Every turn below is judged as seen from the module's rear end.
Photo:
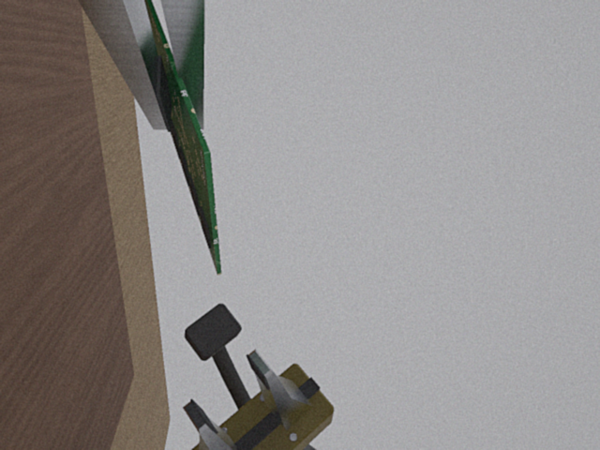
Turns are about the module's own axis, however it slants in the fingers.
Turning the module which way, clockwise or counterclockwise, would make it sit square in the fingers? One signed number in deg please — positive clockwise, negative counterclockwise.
16.6

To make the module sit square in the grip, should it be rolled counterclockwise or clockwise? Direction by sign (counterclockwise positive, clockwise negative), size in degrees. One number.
-16.6
